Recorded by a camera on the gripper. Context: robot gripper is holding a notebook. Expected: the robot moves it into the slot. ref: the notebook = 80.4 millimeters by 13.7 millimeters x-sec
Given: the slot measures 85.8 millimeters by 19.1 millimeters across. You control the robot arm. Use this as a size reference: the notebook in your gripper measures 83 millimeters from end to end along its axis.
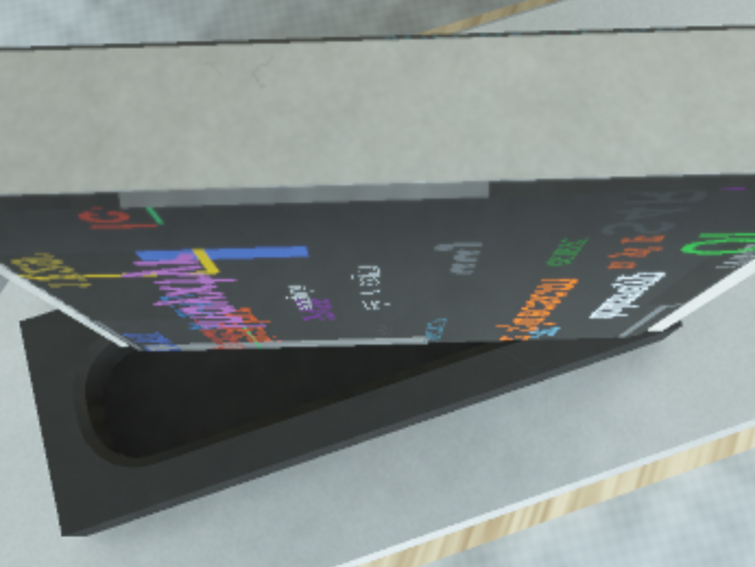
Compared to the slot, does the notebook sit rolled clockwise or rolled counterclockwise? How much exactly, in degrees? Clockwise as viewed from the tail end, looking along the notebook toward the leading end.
Clockwise, 16°
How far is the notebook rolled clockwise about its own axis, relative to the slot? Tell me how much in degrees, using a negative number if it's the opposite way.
16
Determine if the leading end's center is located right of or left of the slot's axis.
Right
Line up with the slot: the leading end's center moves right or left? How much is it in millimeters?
Left, 6.1 mm
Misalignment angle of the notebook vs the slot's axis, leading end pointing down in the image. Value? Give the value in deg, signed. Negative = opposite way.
-1
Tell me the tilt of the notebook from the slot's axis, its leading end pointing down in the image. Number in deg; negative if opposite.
-1
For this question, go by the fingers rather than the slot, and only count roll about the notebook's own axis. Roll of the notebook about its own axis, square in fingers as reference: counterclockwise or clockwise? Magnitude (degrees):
0°
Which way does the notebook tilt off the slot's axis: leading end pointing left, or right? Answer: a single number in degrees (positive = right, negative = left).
0
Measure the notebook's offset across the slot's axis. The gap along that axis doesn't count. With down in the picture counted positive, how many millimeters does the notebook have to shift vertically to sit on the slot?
1.4 mm
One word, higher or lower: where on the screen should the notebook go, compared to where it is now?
lower
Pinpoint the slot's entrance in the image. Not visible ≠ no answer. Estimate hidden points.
(348, 323)
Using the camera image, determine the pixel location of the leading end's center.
(386, 298)
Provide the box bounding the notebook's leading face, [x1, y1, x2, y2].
[121, 253, 654, 344]
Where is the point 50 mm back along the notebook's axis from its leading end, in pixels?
(387, 215)
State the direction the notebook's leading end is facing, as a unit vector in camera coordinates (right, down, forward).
[0.01, 0.36, 0.93]
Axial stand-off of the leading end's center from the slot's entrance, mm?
Unclear when looking along the axis: about 0 to 18 mm. A look from the side would settle it.
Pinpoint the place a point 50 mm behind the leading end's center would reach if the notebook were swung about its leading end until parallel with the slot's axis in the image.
(383, 205)
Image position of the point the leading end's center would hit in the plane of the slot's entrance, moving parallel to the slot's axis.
(387, 314)
